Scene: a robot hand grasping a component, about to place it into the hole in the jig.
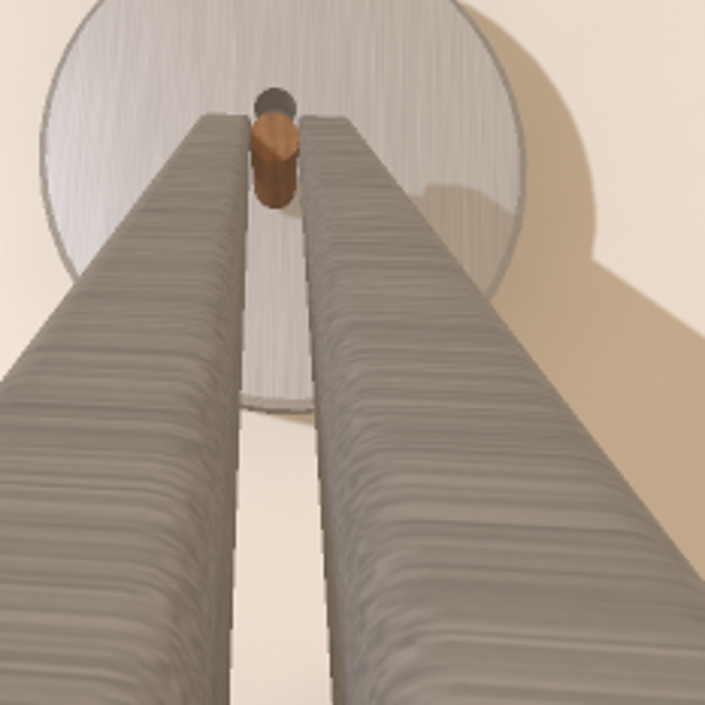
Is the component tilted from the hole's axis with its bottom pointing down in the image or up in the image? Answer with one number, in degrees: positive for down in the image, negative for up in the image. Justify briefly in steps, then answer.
Bottom at (274, 187)
20 mm back along its center line: (274, 155)
If it were straight, that would be at (274, 155)
The difference has a component of 0.0 px up in the image
At about 8.87 px/mm, that's 0.0 / 8.87 = 0.0 mm
Its rear end leans asin(0.0 / 20) = 0° that way
=> 0
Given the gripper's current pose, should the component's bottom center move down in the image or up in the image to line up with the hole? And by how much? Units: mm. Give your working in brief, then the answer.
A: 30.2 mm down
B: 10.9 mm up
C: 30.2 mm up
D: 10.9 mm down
Bottom at (274, 187), hole at (275, 108)
Gap along the axis ≈ 3.7 mm
Pushed straight in, it lands at (274, 193)
Its miss has a component of 84.3 px down in the image
Scale that way ≈ 7.7 px/mm
Offset = 84.3 / 7.7 = 10.9 mm
=> B
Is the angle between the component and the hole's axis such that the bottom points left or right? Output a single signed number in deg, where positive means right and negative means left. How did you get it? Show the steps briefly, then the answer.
Bottom at (274, 187)
20 mm back along its center line: (274, 155)
If it were straight, that would be at (274, 155)
The difference has a component of 0.0 px right
At about 8.87 px/mm, that's 0.0 / 8.87 = 0.0 mm
Its rear end leans asin(0.0 / 20) = 0° that way
=> 0
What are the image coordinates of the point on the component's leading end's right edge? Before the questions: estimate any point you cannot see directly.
(295, 187)
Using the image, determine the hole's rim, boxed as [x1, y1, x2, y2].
[254, 87, 296, 129]
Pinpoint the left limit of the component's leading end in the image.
(253, 188)
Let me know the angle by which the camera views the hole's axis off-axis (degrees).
13
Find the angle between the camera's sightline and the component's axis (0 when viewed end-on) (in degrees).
10
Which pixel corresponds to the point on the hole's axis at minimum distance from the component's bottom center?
(275, 102)
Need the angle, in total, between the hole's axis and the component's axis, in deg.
0
